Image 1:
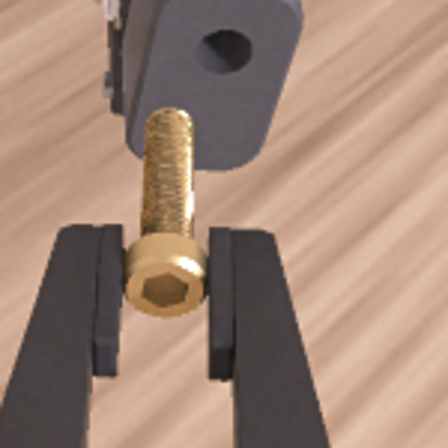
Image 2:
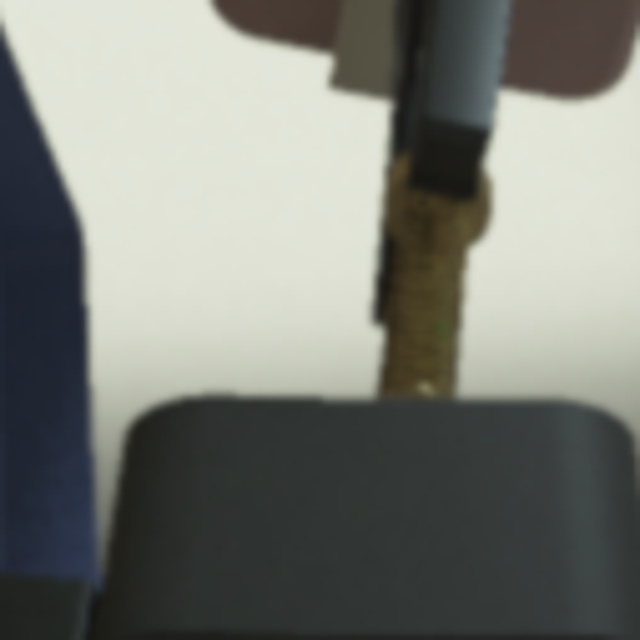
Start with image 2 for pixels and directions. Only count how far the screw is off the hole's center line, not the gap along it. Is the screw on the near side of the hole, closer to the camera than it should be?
No
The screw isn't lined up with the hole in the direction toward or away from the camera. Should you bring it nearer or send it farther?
Nearer
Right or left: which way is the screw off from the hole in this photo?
It's off to the left.
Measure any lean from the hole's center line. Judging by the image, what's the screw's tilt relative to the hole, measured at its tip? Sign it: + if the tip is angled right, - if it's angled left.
-5°
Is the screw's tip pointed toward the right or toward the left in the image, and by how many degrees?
Toward the left, 5°
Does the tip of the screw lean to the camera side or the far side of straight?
It leans to the camera side, by 5°.
